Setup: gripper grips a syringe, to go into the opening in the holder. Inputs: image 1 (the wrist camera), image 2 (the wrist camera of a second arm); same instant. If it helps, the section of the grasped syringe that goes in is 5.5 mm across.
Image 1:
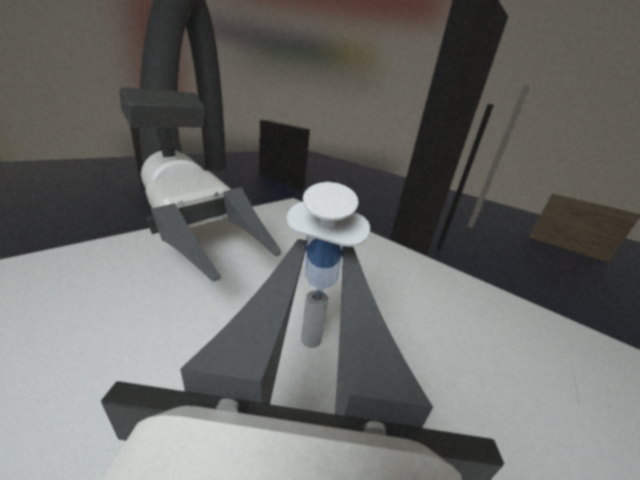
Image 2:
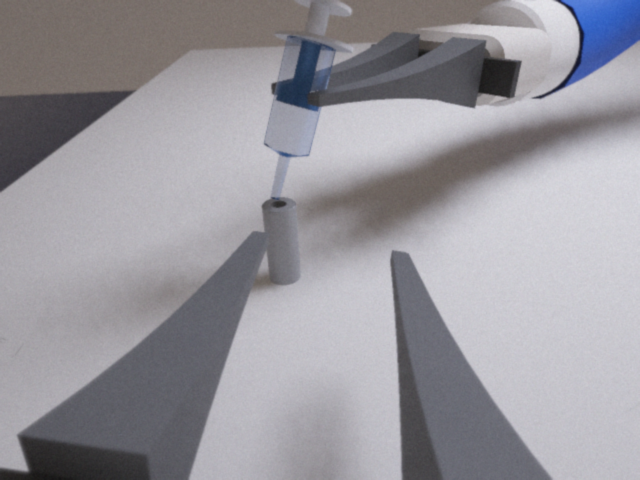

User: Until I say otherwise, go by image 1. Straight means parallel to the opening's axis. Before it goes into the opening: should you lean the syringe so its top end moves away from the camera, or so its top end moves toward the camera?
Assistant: away

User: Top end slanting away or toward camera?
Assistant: toward

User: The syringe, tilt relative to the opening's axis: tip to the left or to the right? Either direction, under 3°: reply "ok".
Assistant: ok

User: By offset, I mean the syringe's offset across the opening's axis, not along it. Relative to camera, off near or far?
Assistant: Far

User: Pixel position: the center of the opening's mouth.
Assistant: [317, 297]

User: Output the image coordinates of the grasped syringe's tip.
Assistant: [319, 293]

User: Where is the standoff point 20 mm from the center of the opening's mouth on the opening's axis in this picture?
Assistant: [320, 274]

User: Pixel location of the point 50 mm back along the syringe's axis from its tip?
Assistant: [324, 248]

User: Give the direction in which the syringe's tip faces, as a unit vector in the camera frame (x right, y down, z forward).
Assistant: [-0.06, 0.67, 0.74]

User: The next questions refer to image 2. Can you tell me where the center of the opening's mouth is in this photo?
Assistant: [278, 204]

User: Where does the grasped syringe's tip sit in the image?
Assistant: [274, 198]

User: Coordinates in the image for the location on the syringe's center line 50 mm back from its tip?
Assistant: [300, 91]

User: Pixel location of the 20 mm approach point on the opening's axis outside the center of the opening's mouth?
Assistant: [275, 164]

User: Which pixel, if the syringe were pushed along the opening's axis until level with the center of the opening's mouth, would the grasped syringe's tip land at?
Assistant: [275, 204]

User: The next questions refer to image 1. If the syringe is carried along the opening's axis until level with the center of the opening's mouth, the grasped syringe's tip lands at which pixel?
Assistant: [319, 296]

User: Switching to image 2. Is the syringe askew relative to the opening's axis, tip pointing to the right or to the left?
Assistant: left

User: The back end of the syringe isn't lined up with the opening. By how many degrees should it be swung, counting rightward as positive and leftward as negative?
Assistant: -18°
